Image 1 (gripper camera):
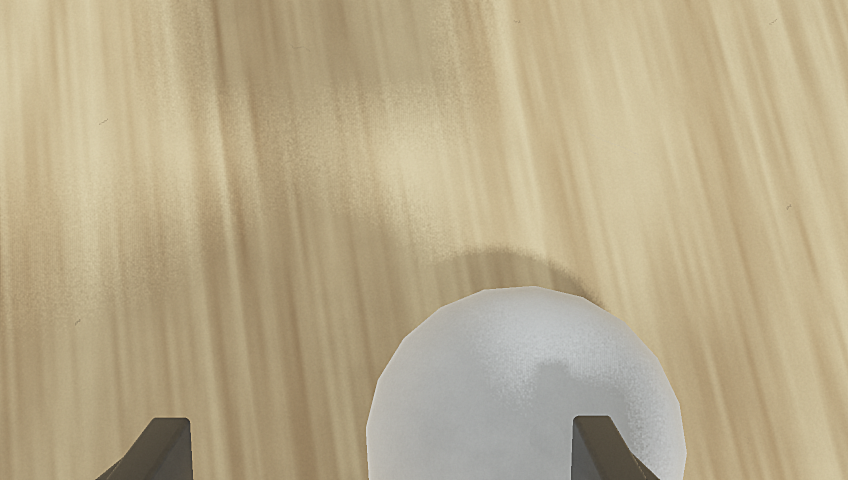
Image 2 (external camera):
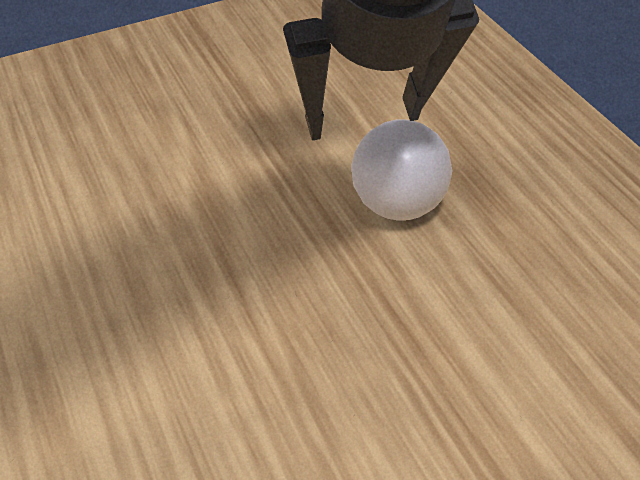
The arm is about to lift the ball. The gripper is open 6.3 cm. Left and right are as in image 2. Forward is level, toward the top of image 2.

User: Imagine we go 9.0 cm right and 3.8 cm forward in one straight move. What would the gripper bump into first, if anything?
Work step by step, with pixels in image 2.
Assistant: Path of the gripper's tip: [361, 117] to [486, 81]
Height above the table: 9.5 cm to 9.5 cm
Nothing is in the way.
Answer: Nothing
